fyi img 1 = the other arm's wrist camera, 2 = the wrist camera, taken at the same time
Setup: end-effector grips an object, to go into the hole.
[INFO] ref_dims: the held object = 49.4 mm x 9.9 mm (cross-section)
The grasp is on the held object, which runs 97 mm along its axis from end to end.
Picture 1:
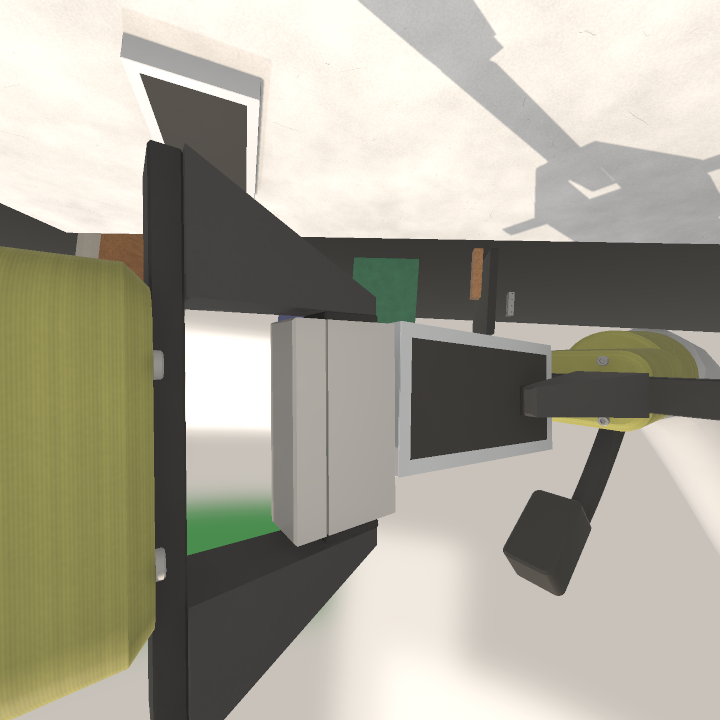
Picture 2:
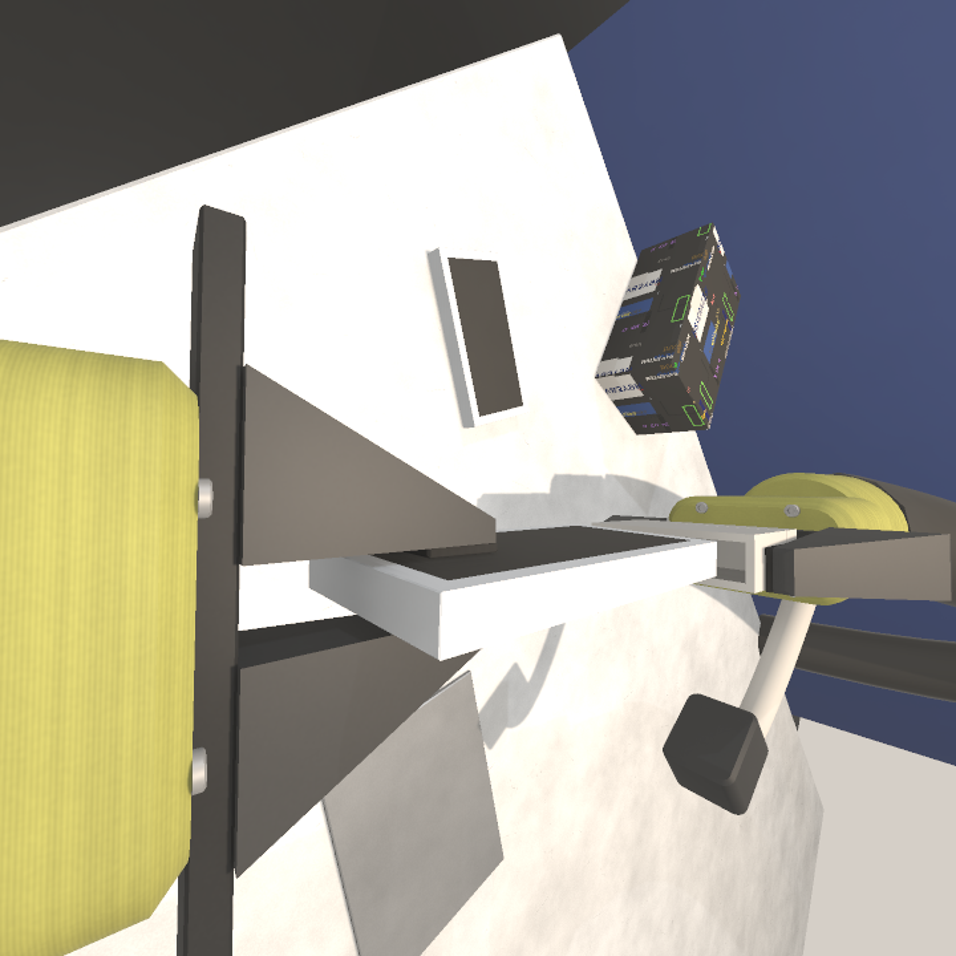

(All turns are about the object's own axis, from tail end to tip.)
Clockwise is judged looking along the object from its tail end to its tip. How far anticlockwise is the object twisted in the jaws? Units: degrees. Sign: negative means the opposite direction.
-3
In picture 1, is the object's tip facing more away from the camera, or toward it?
Toward
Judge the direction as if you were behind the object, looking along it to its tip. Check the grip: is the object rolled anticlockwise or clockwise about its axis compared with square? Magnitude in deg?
Clockwise, 3°
